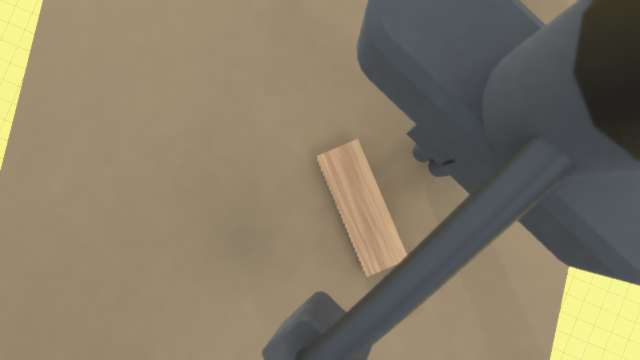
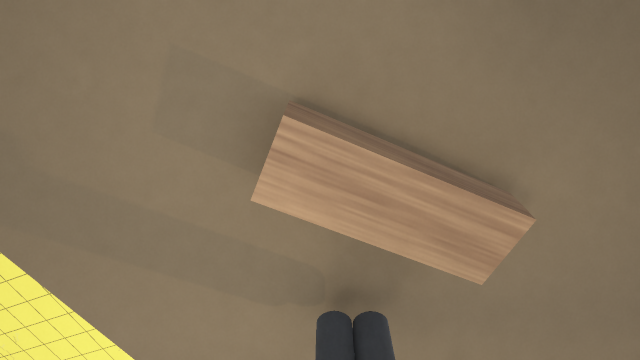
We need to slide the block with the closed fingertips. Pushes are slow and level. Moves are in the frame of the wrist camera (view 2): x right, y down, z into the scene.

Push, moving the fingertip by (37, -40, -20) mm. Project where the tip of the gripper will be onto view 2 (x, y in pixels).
(468, 236)

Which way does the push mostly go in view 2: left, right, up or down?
right

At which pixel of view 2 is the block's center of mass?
(389, 196)

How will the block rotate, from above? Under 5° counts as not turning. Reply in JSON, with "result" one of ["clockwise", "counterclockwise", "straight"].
{"result": "counterclockwise"}
